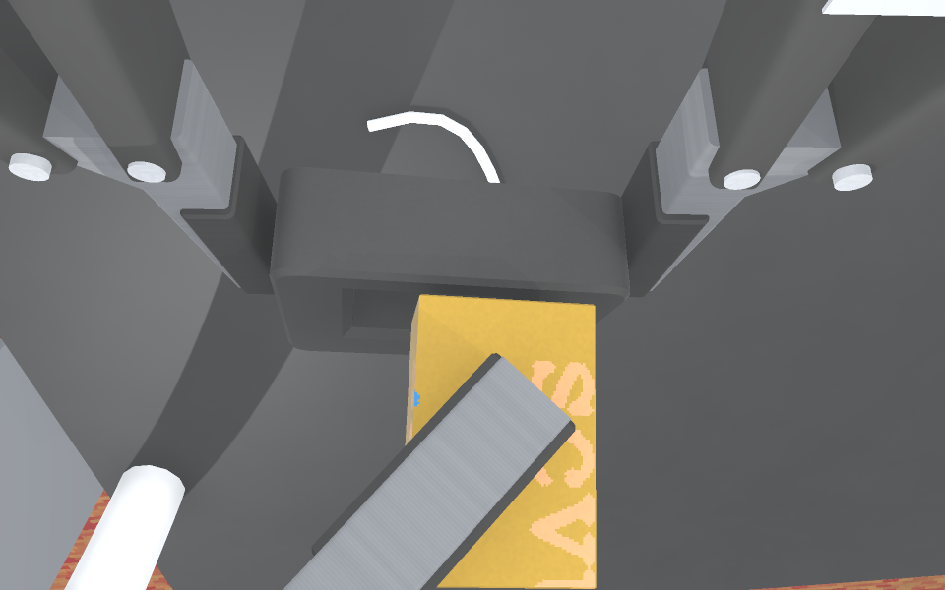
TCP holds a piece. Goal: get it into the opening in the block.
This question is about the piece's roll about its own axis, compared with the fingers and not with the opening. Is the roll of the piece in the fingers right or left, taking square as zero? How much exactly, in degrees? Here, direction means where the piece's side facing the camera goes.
9.1 degrees right
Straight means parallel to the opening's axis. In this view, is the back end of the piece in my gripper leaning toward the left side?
Yes
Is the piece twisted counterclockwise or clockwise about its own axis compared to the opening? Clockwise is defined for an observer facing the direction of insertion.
counterclockwise
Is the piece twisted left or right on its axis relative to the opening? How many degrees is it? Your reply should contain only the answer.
2.5 degrees left
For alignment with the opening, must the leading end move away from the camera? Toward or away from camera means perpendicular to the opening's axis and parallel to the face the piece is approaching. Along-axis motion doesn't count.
yes
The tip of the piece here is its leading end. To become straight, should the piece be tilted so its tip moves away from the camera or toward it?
It should be tilted so its tip moves away from the camera.
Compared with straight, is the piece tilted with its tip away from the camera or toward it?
It's tilted with its tip toward the camera.
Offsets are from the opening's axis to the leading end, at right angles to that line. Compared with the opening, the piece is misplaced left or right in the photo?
Right
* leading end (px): (494,313)
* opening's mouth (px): (424,320)
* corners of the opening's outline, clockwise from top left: (353,292), (509,301), (480,341), (351,335)
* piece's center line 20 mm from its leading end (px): (490,431)
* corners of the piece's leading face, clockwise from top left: (419,293), (594,304), (551,329), (411,321)
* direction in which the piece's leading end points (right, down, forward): [0.04, -0.98, 0.21]
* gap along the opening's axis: 0.004 m
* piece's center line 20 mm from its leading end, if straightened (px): (495,430)
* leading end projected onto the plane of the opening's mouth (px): (493,293)
